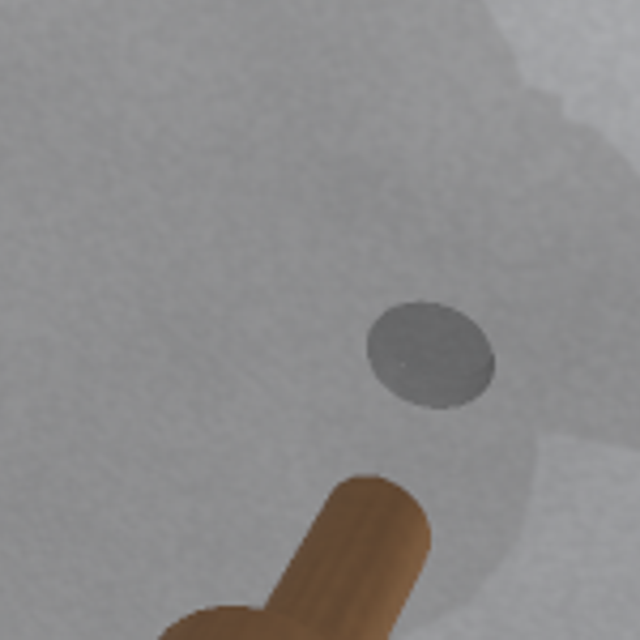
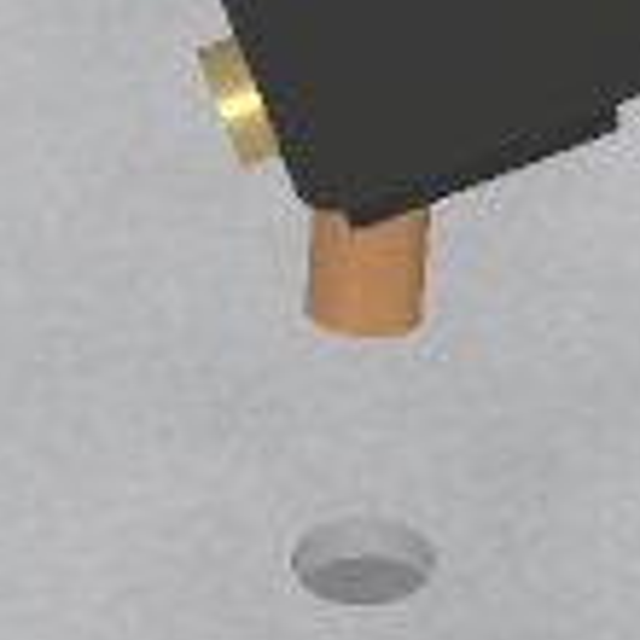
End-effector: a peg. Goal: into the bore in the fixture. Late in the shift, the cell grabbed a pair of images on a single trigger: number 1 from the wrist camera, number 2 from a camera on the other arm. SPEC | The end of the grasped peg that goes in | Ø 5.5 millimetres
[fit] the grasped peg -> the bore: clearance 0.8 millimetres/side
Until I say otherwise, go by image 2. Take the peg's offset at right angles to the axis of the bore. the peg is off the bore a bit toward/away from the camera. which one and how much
away, 0.9 mm

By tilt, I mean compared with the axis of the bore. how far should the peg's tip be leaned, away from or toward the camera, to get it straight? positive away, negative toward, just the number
+11°

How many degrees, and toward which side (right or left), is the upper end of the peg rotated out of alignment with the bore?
7° to the right
